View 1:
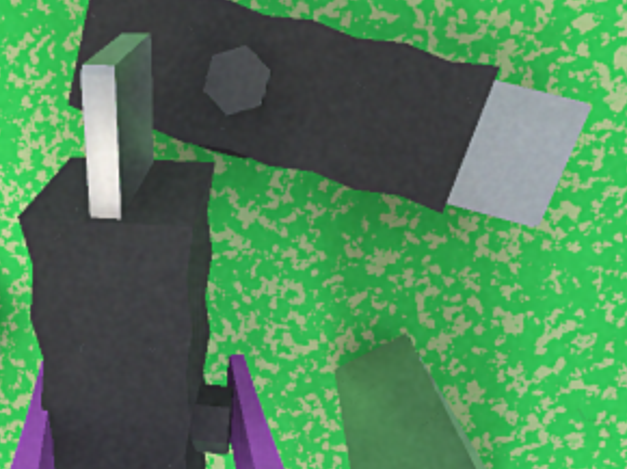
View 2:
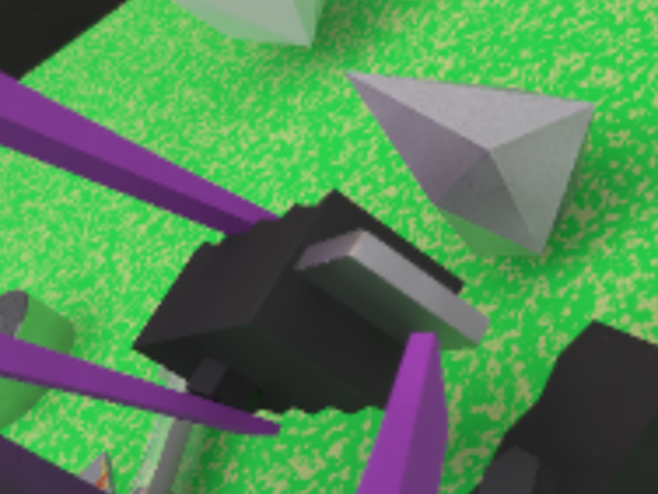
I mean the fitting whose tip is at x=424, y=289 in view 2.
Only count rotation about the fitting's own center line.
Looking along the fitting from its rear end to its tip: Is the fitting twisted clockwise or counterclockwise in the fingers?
Counterclockwise
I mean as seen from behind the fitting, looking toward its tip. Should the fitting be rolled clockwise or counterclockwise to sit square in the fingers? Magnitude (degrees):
Clockwise, 12°
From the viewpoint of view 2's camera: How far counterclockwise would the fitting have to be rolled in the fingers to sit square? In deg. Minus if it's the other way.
+12
